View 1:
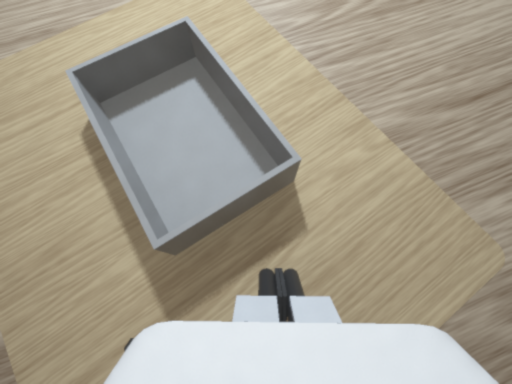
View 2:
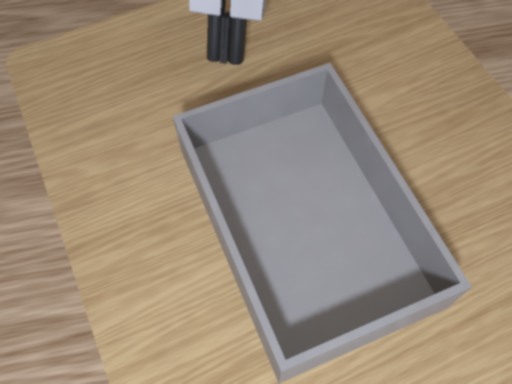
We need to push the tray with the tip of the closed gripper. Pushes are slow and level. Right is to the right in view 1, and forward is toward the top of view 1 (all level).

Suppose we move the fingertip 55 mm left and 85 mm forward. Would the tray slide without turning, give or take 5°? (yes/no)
yes

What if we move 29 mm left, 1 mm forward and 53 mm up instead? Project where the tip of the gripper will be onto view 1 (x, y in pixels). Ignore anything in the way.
[221, 276]
